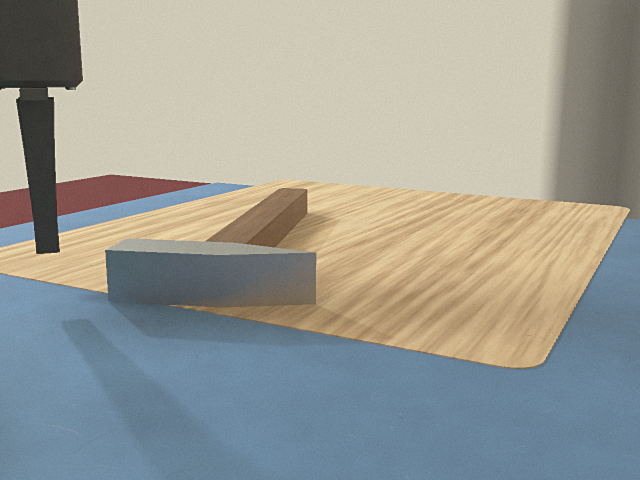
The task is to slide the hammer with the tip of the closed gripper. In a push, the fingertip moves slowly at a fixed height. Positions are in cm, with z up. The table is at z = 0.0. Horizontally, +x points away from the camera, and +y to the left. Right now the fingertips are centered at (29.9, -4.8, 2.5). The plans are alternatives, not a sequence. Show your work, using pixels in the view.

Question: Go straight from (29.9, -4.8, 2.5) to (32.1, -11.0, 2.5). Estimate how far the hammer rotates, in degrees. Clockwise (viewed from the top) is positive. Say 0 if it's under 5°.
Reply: Center of mass: (206, 265)
Path: (48, 251) to (166, 242)
Looking along the push, its line passes 1.8 cm left of the center of mass.
Pushing on the left turns it clockwise.
Answer: 11

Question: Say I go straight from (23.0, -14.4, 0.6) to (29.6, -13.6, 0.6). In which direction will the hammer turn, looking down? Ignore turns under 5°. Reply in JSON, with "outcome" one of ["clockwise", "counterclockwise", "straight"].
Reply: Center of mass: (206, 265)
Path: (201, 326) to (205, 286)
Looking along the push, its line passes 0.1 cm left of the center of mass.
That leaves almost no lever to turn it.
Answer: {"outcome": "straight"}
